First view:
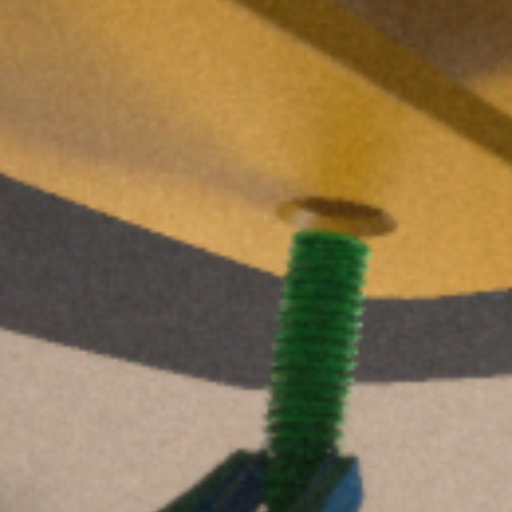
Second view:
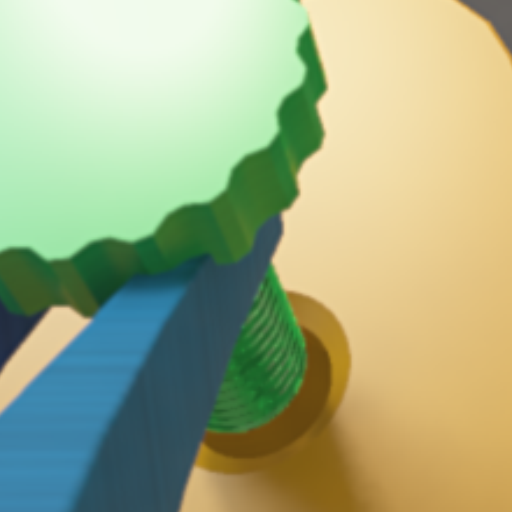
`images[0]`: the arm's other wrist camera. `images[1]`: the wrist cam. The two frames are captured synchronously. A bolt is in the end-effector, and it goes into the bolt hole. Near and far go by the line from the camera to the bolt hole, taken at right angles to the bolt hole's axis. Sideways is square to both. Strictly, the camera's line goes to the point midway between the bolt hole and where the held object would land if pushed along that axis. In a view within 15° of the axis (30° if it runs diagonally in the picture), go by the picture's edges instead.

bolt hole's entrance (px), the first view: (336, 218)
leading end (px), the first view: (331, 242)
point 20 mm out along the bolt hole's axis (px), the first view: (319, 388)
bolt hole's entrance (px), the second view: (254, 378)
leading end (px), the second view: (242, 372)
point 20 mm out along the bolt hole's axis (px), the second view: (185, 262)
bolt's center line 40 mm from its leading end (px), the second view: (109, 99)
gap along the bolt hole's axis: 3.1 mm
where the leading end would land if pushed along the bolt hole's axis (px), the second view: (252, 388)
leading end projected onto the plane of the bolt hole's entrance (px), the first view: (334, 216)
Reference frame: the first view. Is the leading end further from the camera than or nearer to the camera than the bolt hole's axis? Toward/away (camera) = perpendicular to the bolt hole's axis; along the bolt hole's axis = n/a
nearer
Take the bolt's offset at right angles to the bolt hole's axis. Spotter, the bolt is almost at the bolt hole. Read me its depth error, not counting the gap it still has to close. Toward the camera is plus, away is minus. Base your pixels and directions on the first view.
+0.8 mm
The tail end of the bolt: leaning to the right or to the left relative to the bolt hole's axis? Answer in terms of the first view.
left
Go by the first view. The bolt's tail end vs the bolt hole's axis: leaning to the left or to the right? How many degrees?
left, 3°
